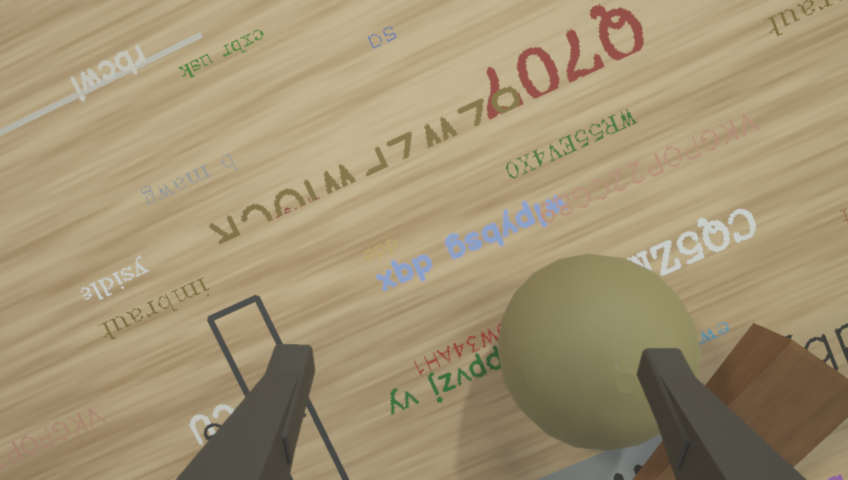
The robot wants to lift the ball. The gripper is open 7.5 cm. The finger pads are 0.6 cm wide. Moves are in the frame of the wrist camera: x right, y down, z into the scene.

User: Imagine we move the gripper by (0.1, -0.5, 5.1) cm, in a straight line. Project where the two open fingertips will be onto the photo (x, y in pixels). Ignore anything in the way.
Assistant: (347, 309) and (580, 311)

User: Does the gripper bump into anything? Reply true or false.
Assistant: true

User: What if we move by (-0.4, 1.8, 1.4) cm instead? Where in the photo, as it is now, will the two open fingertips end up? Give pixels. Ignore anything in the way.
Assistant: (308, 417) and (602, 421)

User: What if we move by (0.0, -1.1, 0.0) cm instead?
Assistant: (314, 309) and (638, 312)

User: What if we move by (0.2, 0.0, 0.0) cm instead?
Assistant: (325, 358) and (649, 361)
